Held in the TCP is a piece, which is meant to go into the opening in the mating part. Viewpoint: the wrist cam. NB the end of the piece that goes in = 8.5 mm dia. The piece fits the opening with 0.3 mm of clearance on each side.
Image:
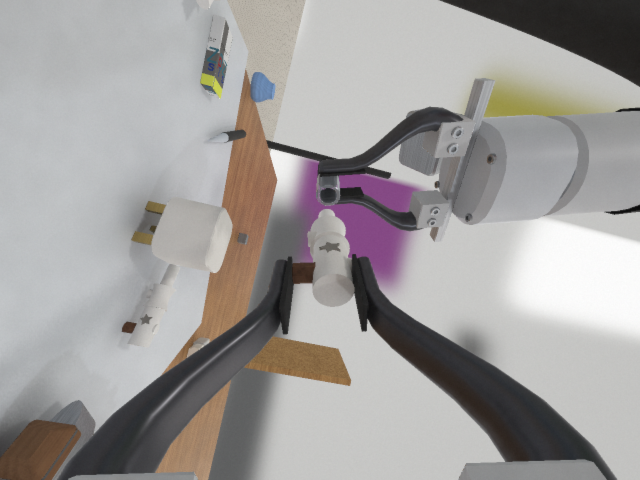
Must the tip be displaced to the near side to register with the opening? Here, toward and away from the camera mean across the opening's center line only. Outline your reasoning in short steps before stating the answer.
Tip at [326, 216], opening at [328, 195]
Gap along the axis ≈ 8.9 mm
Pushed straight in, it lands at [326, 207]
Its miss has a component of 11.3 px to the far side
Scale that way ≈ 1.63 px/mm
Offset = 11.3 / 1.63 = 6.9 mm
Answer: Yes

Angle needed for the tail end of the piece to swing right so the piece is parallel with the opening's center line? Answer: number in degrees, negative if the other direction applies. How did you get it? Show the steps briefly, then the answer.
Tip at [326, 216]
50 mm back along its center line: [331, 273]
If it were straight, that would be at [326, 291]
The difference has a component of 5.4 px right
At about 2.81 px/mm, that's 5.4 / 2.81 = 1.9 mm
Its tail end leans asin(1.9 / 50) = 2° that way, so its tip points left
Answer: -2

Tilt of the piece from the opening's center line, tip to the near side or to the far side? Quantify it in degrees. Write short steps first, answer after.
If it were straight, the piece would be seen about 33° from end-on
It's seen about 23° from end-on
Its tail end leans 33 - 23 = 10° to the near side, so its tip points to the far side
Answer: Far side, 10°
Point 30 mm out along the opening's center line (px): [328, 229]
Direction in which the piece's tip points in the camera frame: [-0.01, -0.48, 0.88]
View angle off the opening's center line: 29°
